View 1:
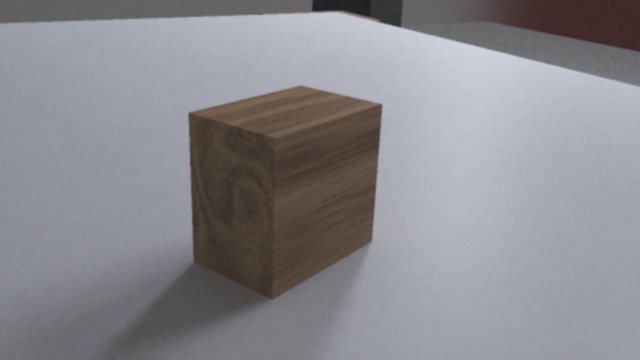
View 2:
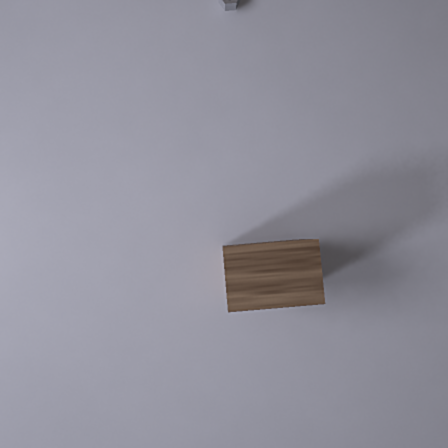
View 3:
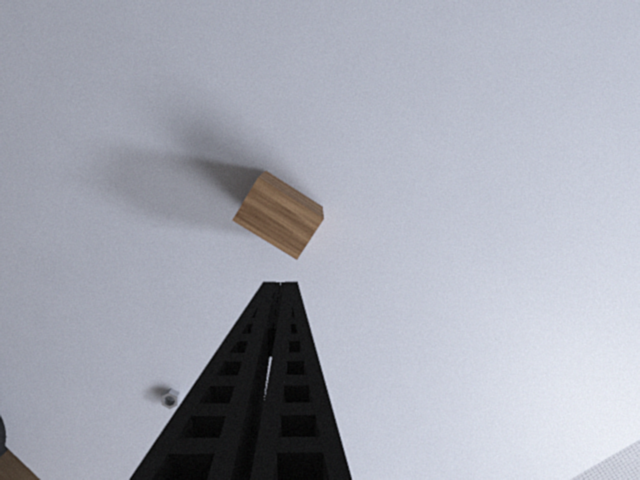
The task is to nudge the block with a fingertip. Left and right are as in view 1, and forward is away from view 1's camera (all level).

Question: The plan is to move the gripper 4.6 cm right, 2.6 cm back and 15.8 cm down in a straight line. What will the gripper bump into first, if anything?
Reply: Nothing
